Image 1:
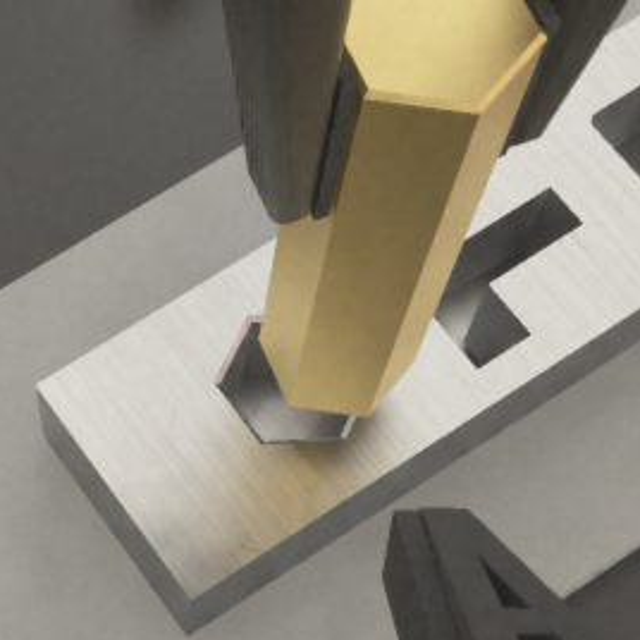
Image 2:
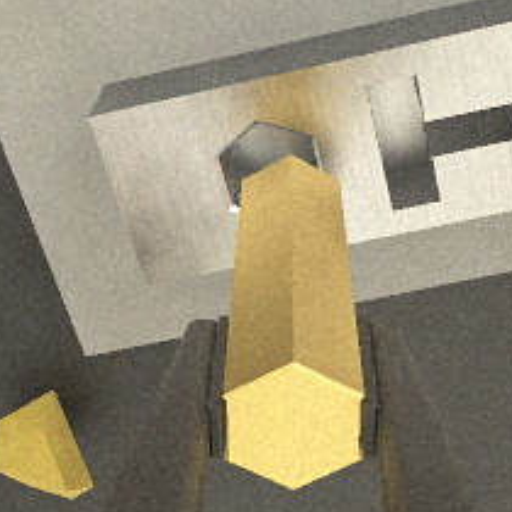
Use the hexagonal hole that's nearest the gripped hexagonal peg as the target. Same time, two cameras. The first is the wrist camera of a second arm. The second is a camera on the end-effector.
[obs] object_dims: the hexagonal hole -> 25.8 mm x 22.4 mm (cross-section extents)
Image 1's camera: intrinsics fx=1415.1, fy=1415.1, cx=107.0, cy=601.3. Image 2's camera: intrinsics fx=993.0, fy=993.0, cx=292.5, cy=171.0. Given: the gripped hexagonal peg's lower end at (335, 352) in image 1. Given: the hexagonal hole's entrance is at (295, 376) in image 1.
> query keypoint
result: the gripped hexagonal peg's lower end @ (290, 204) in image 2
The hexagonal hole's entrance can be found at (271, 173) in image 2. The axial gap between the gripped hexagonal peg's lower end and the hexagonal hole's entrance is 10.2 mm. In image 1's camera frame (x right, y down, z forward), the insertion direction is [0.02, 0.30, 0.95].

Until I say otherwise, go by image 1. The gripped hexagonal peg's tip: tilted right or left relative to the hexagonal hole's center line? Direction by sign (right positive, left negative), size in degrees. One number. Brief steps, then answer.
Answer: Tip at (335, 352)
50 mm back along its center line: (388, 170)
If it were straight, that would be at (386, 171)
The difference has a component of 2.4 px right
At about 7.81 px/mm, that's 2.4 / 7.81 = 0.3 mm
Its tail end leans asin(0.3 / 50) = 0° that way
Answer: 0

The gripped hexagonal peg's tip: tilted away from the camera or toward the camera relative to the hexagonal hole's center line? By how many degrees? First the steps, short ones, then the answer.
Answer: Tip at (335, 352)
50 mm back along its center line: (388, 170)
If it were straight, that would be at (386, 171)
The difference has a component of 1.2 px away from the camera
At about 6.68 px/mm, that's 1.2 / 6.68 = 0.2 mm
Its tail end leans asin(0.2 / 50) = 0° that way
Answer: 0°

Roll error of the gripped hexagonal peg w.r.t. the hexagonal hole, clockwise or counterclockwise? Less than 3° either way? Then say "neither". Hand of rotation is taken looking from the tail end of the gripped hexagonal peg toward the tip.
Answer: clockwise

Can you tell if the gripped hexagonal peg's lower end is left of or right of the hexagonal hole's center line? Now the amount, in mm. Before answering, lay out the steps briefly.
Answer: Tip at (335, 352), hexagonal hole at (295, 376)
Gap along the axis ≈ 10.2 mm
Pushed straight in, it lands at (327, 381)
Its miss has a component of 32.3 px right
Scale that way ≈ 5.93 px/mm
Offset = 32.3 / 5.93 = 5.4 mm
Answer: 5.4 mm right
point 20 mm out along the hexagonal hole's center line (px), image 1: (308, 318)
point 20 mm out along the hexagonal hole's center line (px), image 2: (269, 212)
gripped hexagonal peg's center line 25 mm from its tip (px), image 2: (291, 259)
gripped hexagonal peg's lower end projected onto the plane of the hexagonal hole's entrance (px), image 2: (291, 184)
